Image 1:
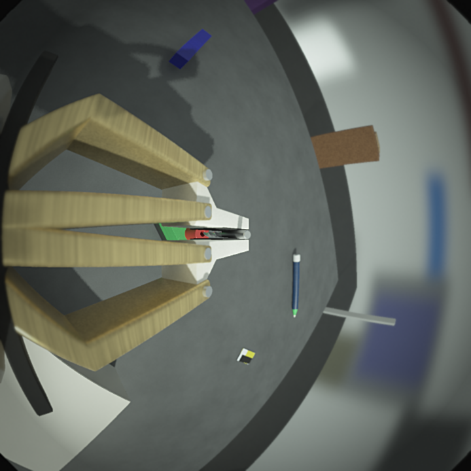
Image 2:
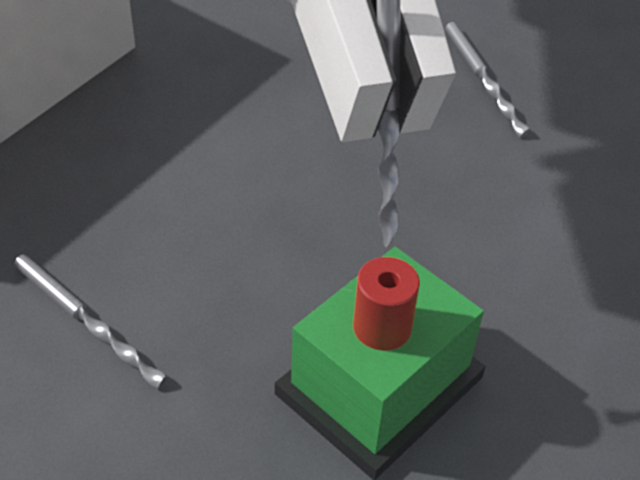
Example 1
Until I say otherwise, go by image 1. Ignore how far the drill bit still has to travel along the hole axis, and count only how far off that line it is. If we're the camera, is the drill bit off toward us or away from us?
toward us

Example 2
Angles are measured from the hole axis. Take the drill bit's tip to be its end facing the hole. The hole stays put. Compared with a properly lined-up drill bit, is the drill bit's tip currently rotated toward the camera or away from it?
The tip is rotated 15° away from the camera.

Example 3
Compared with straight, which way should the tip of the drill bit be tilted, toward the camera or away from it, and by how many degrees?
Toward the camera, 15°

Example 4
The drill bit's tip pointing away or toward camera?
away
